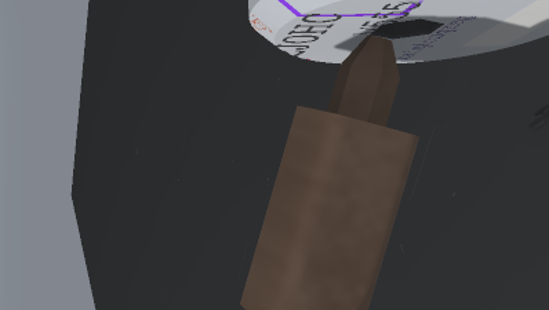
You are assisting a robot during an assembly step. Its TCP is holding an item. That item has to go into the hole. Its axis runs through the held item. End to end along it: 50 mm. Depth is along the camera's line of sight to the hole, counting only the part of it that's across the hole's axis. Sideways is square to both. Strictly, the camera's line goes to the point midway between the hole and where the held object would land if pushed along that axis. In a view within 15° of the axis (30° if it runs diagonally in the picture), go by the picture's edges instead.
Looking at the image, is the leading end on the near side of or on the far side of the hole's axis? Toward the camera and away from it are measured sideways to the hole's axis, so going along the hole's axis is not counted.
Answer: near side

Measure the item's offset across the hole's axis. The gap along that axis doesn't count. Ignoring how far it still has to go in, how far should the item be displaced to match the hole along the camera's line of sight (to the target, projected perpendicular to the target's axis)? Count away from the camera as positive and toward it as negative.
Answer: +1.1 mm
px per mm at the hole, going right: 11.7
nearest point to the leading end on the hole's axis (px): (407, 38)
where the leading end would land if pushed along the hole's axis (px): (378, 29)
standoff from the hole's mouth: 0.9 mm
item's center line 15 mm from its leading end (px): (333, 193)
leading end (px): (379, 38)

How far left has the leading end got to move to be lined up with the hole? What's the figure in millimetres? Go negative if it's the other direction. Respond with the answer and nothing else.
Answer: -2.4

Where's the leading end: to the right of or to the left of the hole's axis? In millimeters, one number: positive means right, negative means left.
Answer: -2.4

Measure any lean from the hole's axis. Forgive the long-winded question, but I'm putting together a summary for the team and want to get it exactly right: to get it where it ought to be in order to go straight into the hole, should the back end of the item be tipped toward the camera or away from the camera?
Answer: Toward

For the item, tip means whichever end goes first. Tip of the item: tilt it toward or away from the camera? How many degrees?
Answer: Away, 8°
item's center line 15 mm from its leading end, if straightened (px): (394, 200)

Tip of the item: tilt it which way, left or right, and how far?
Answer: 20° to the left

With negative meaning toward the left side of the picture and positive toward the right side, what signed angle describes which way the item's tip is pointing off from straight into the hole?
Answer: +20°
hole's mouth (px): (406, 29)
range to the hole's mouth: 9.7 cm
